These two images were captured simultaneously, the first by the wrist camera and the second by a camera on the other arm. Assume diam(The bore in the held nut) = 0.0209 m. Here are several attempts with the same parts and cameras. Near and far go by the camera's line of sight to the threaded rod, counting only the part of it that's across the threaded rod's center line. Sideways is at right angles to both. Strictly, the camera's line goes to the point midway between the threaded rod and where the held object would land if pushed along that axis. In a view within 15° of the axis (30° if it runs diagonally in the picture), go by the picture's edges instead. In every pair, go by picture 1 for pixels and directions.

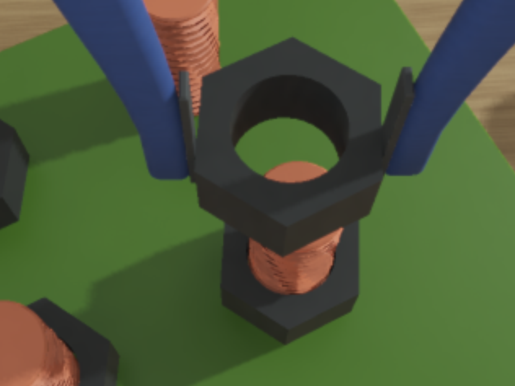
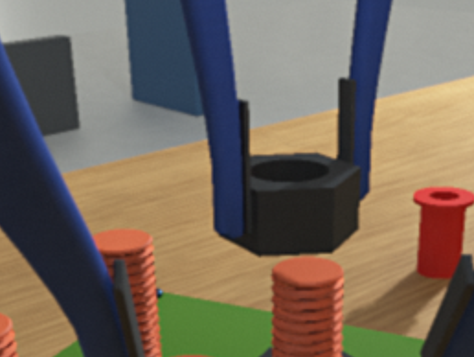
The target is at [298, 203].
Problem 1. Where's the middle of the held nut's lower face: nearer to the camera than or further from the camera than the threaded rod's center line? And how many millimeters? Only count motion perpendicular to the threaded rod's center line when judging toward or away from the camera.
further, 3.5 mm
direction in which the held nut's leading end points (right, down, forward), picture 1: [0.00, 0.40, 0.92]

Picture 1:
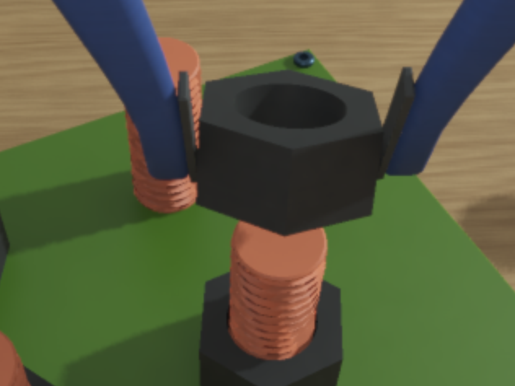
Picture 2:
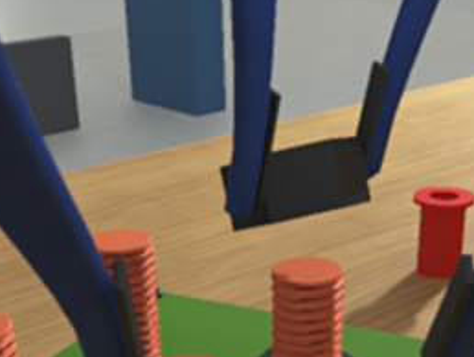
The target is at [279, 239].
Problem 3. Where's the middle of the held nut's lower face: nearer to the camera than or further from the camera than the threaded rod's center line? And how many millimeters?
further, 2.0 mm
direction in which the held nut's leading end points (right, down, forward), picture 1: [-0.05, 0.89, 0.46]

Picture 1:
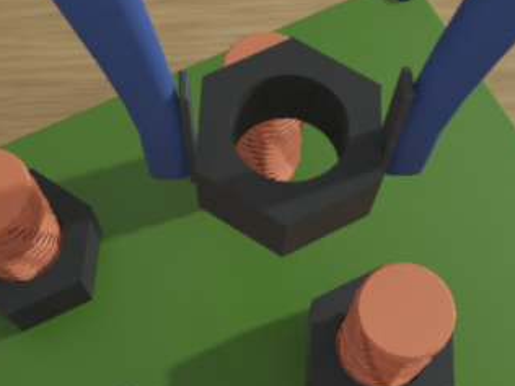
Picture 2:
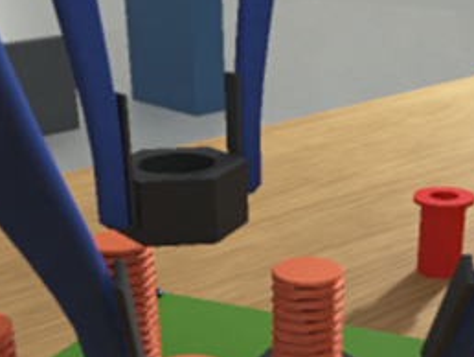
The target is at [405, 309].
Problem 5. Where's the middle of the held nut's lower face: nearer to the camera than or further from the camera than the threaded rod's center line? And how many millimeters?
further, 15.7 mm
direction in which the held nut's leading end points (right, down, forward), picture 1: [-0.01, 0.41, 0.91]
